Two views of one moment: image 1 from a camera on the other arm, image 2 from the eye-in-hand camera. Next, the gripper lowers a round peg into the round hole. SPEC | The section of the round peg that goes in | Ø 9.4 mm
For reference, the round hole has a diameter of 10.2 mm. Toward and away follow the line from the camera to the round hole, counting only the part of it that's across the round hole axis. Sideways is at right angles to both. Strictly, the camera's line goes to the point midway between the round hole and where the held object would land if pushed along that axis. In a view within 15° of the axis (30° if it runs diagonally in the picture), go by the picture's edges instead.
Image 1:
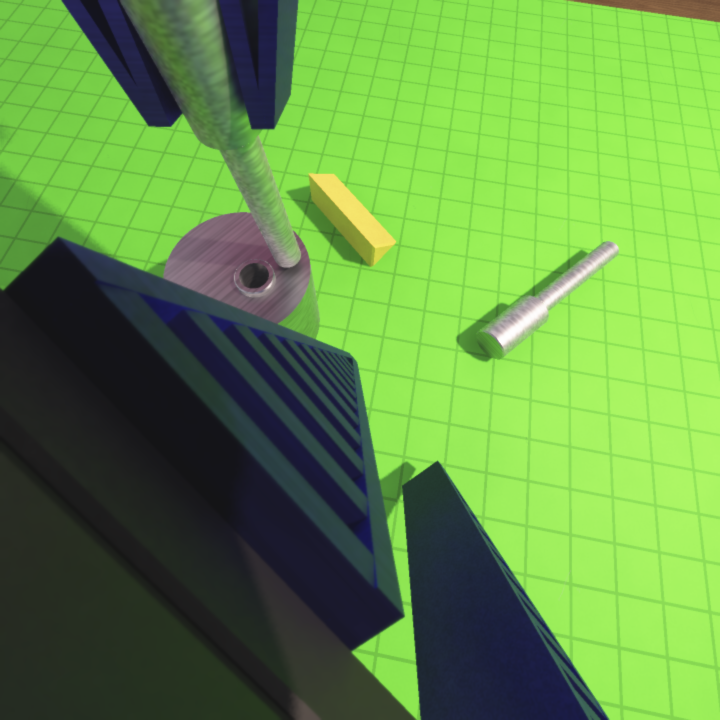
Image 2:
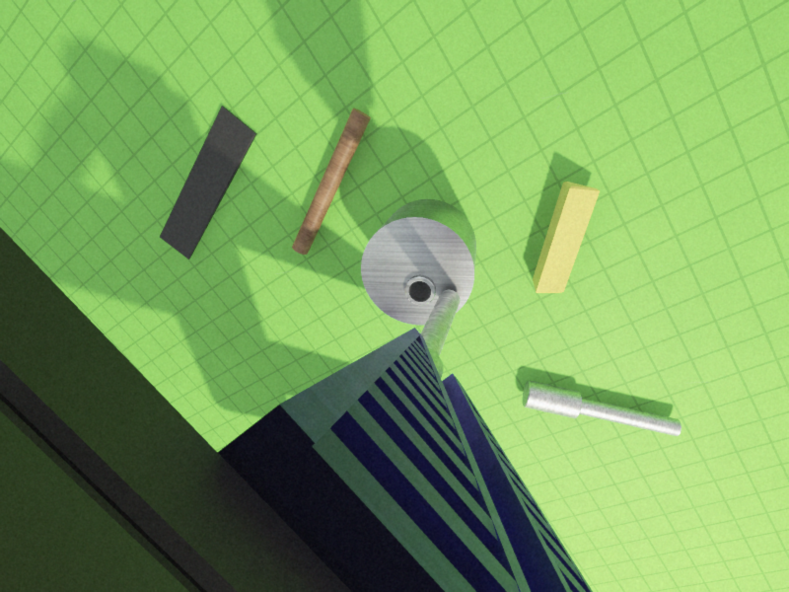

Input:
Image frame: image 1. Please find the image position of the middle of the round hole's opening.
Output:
(254, 275)

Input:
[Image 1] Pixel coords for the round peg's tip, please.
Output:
(287, 255)

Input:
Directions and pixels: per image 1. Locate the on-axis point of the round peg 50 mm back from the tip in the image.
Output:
(235, 133)

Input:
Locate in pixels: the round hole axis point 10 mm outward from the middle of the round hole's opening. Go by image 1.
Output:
(246, 258)

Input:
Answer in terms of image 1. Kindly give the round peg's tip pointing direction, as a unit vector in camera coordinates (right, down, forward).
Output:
[0.03, 0.25, 0.97]

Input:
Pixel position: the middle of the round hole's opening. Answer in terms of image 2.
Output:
(419, 291)

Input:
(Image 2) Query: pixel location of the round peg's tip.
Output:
(449, 299)

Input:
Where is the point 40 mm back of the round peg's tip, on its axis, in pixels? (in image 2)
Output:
(429, 345)

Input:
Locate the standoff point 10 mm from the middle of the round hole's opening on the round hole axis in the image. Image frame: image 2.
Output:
(416, 300)

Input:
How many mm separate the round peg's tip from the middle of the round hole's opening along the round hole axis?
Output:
0.6 mm

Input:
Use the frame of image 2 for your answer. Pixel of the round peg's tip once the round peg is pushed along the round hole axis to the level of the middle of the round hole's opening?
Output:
(449, 298)

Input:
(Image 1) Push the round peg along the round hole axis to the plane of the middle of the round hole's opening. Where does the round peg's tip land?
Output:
(287, 256)

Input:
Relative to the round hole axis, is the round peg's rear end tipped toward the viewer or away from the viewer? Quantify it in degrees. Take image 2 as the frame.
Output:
away, 2.1 degrees

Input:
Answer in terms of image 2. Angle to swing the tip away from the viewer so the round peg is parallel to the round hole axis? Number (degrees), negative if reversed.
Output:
2.1

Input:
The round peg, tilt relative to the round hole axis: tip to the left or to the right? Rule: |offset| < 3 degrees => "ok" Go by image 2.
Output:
right

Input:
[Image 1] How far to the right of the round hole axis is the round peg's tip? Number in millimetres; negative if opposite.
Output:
13.2

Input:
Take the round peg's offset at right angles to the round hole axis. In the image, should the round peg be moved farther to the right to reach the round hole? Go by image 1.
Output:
No
